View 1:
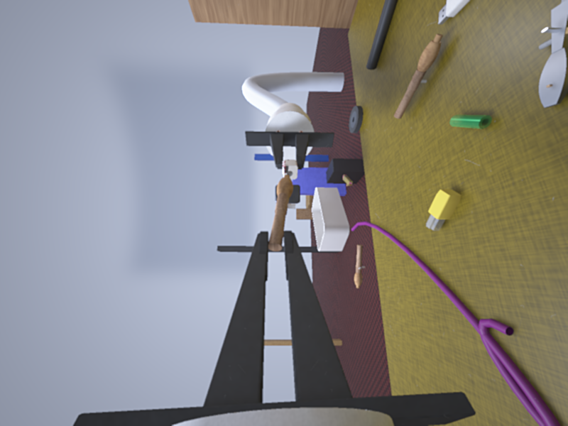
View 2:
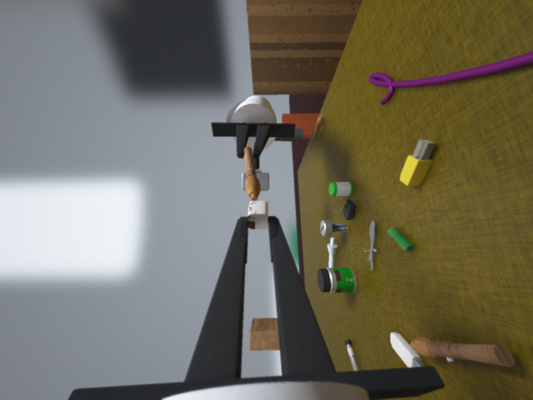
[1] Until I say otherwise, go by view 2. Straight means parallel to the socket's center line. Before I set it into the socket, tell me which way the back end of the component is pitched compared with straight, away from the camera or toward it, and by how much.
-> Toward the camera by 8°
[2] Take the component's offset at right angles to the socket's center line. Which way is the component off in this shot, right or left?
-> It's off to the left.
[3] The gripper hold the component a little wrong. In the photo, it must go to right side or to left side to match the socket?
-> Right side
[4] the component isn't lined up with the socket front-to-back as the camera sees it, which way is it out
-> back, away from the camera
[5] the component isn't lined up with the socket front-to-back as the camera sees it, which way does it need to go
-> forward, toward the camera
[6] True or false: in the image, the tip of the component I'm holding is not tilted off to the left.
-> True
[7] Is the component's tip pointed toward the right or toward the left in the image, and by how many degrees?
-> Toward the right, 10°
